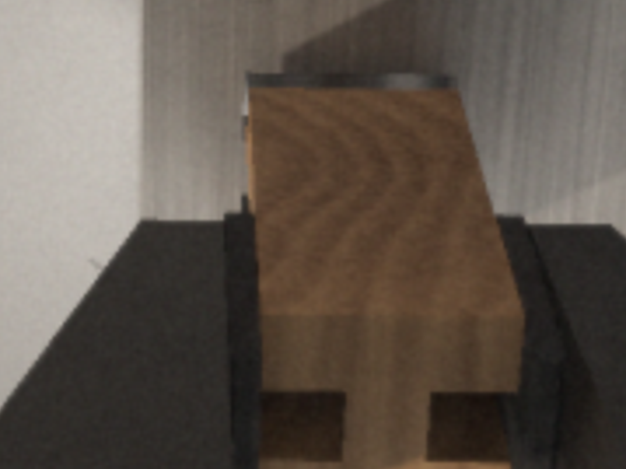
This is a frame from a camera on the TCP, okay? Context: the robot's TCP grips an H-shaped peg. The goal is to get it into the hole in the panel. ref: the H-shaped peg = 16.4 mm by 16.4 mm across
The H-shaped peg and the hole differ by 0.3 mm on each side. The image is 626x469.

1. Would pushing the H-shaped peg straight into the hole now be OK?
Yes. It's lined up and straight, so slide it straight in.
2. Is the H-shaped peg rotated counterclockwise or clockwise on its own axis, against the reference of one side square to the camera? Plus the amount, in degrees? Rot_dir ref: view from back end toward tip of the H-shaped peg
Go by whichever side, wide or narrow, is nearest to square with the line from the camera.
clockwise, 10 deg
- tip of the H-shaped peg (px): [348, 182]
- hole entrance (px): [347, 169]
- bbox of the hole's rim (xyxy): [240, 72, 457, 262]
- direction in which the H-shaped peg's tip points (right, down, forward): [0.00, -0.42, 0.91]
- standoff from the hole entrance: 2.9 mm
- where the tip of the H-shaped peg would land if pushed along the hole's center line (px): [346, 166]
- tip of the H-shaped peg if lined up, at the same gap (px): [349, 185]
